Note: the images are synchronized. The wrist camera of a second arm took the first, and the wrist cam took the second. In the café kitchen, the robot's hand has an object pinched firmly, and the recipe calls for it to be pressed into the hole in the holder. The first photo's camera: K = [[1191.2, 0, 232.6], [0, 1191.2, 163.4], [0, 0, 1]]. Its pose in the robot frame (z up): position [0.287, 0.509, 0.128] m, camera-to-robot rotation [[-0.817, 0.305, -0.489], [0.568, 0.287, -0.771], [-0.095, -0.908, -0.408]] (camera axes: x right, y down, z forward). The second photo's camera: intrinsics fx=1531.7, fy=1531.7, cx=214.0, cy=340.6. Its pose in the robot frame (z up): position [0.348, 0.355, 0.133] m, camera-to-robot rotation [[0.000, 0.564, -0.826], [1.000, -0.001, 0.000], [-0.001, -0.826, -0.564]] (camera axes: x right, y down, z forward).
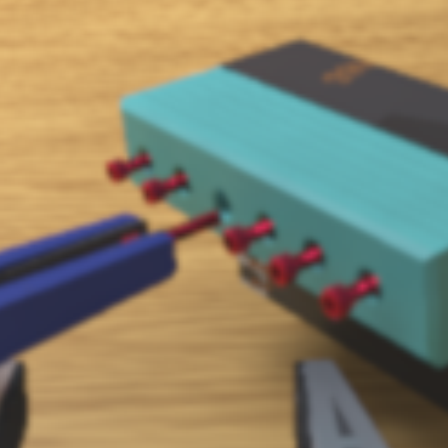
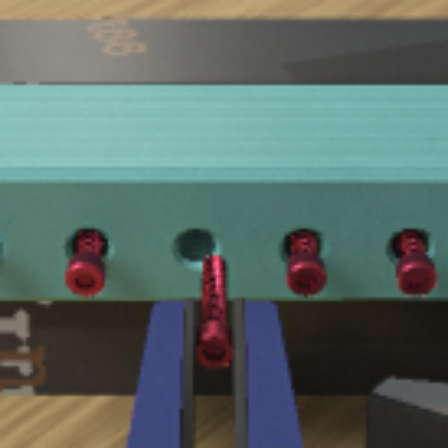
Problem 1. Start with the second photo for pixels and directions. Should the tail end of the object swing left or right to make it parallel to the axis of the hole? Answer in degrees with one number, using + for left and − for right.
0
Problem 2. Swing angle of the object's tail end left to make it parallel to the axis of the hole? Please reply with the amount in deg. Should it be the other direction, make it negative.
0
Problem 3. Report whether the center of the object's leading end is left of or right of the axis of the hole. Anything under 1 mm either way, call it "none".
right
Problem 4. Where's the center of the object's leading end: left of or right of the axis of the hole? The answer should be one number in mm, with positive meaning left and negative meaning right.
-2.2
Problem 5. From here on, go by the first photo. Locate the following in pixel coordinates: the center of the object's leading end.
[218, 217]
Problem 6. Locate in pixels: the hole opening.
[221, 203]
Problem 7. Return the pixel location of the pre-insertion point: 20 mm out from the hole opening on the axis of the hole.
[120, 243]
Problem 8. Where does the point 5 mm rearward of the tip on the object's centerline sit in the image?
[193, 227]
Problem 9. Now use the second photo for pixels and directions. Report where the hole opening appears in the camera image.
[196, 248]
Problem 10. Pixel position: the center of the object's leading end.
[214, 265]
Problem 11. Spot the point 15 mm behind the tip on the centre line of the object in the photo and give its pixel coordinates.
[214, 336]
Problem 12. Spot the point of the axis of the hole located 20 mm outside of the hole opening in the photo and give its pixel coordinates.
[194, 343]
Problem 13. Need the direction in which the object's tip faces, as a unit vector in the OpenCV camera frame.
[0.00, -0.56, 0.83]
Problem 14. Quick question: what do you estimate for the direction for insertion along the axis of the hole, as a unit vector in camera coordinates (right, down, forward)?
[0.00, -0.56, 0.83]
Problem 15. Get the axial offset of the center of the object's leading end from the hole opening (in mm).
2.3 mm
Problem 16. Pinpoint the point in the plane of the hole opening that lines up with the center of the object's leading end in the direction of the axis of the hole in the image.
[214, 255]
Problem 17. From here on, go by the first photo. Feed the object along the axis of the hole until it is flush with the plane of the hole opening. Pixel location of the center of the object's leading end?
[229, 212]
